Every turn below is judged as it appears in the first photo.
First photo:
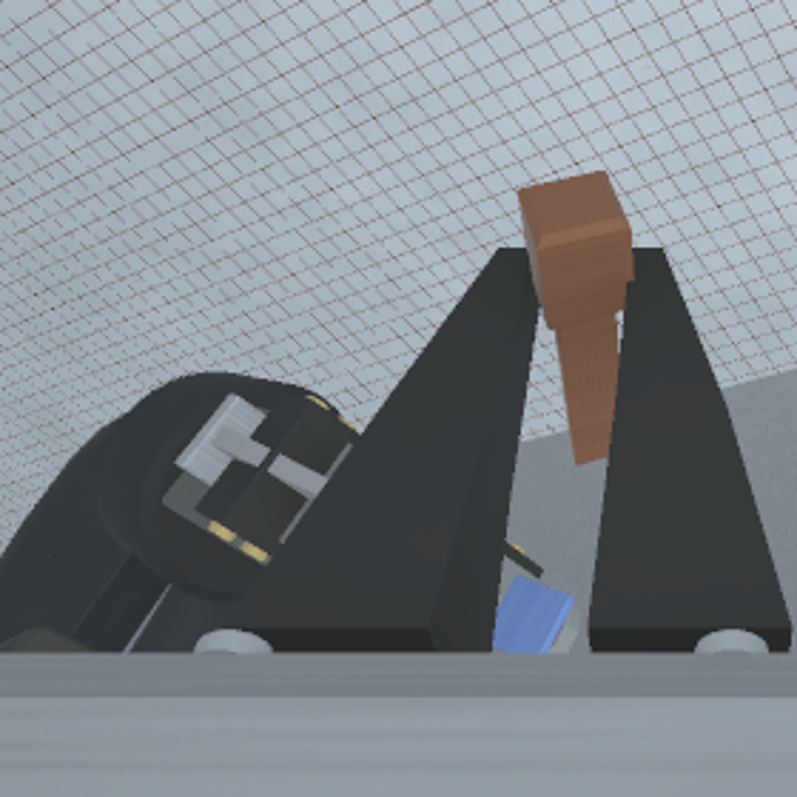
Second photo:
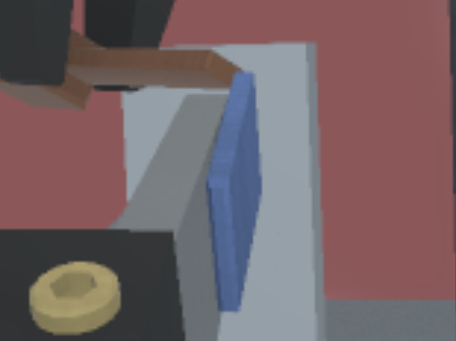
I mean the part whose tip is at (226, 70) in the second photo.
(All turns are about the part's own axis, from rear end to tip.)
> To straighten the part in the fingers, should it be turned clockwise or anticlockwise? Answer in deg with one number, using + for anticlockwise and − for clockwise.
-20
